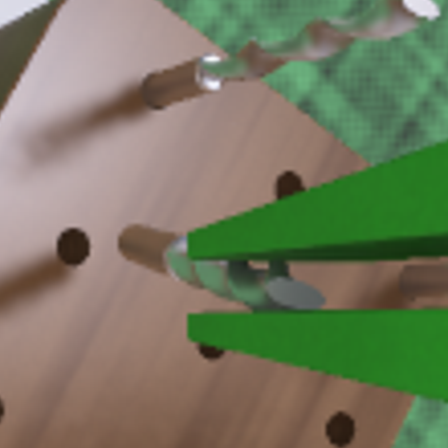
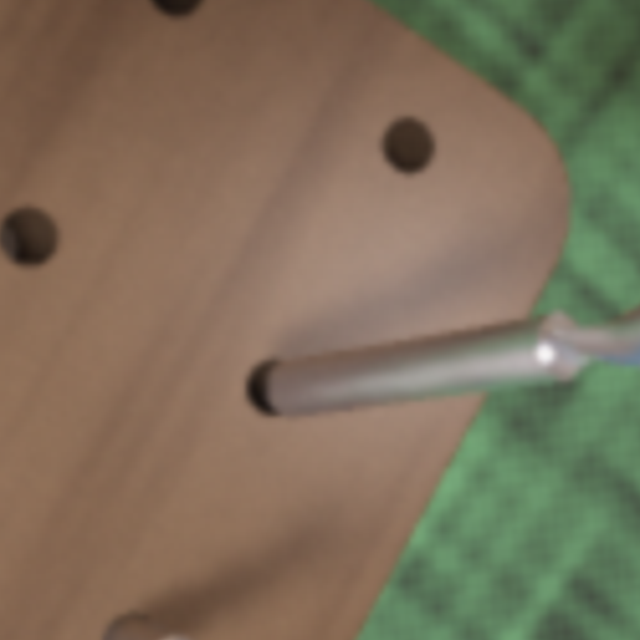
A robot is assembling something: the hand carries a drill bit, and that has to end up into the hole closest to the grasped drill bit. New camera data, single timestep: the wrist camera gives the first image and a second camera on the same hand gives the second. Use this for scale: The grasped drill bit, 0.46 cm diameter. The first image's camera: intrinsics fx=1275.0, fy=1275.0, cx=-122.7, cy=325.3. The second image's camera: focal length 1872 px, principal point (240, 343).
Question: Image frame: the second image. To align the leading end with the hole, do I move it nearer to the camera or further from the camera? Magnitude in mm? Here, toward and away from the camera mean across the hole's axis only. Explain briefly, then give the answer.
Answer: The second image: leading end at (286, 390), hole at (273, 388)
The first image: leading end at (135, 243), hole at (73, 246)
Let g be the gap along the axis, d the offset away from the second image's camera, and s the offset downward in the second image
s ≈ 0.1 mm
In the second image it looks 1.0 mm out along the axis: 0.34 g + 0.94 d = 1.0
In the first image it looks 7.6 mm out along the axis: 0.47 g - 0.86 d + 0.18 s = 7.6
Solving: g = 10.9 mm, d = -2.9 mm
Answer: Further, 2.9 mm
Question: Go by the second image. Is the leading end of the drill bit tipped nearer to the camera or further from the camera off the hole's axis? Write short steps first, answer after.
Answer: If it were straight, the drill bit would be seen about 21° from end-on
It's seen about 41° from end-on
Its tail end leans 41 - 21 = 20° further from the camera, so its leading end points nearer to the camera
Answer: Nearer
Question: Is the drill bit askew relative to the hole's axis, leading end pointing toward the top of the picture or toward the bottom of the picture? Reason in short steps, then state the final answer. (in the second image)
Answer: Leading end at (286, 390)
30 mm back along its center line: (577, 344)
If it were straight, that would be at (450, 401)
The difference has a component of 66.7 px toward the top of the picture
At about 15.17 px/mm, that's 66.7 / 15.17 = 4.4 mm
Its tail end leans asin(4.4 / 30) = 8° that way, so its leading end points toward the bottom of the picture
Answer: Down
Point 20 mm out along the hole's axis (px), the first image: (154, 236)
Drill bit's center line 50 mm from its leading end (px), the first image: (242, 277)
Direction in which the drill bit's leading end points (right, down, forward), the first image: [0.02, -0.12, 0.99]
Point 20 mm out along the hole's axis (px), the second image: (365, 394)
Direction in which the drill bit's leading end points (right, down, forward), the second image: [-0.63, 0.12, 0.77]
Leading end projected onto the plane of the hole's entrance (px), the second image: (241, 387)
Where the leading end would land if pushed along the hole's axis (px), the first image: (93, 248)
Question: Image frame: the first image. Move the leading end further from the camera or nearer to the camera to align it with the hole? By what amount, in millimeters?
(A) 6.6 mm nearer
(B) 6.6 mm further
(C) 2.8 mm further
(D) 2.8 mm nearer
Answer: D
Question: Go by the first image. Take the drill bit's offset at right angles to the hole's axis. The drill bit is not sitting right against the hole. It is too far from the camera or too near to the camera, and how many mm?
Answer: Too far from the camera, by 2.8 mm.
